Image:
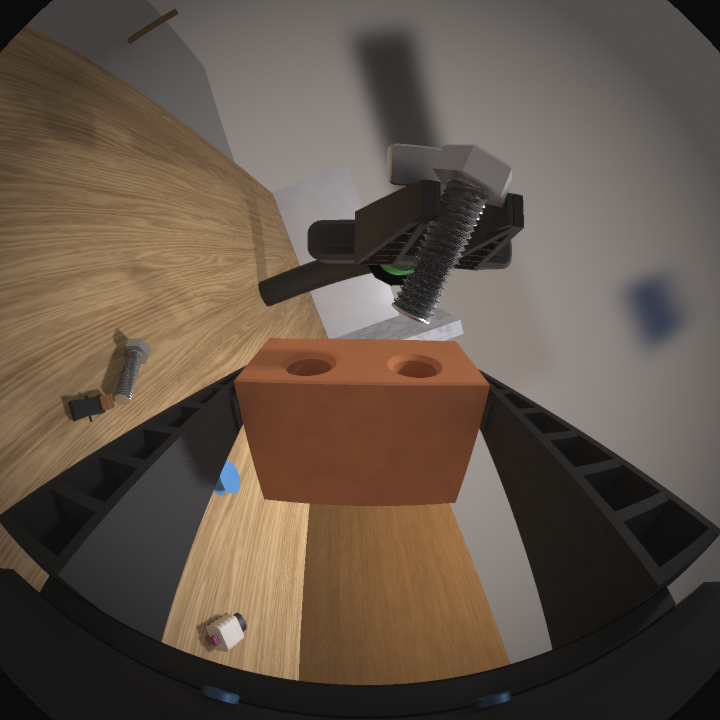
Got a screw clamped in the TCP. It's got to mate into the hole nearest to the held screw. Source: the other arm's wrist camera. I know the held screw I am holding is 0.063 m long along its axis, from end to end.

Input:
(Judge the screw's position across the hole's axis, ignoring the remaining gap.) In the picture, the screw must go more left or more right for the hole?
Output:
More right
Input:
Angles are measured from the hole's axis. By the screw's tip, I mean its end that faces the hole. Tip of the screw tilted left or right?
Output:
Left
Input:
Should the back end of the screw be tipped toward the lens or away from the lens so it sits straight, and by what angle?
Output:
Toward the lens, 5°
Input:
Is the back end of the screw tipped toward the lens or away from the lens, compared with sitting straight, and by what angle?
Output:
Away from the lens, 5°
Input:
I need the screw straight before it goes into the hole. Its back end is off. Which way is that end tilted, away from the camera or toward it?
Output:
Away from the camera.
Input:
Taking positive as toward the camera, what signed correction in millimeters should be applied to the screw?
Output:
+5.5 mm
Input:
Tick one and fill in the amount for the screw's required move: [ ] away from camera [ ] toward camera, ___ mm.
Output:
Toward camera, 5.5 mm
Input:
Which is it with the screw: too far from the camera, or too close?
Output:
Too far from the camera, 5.5 mm.
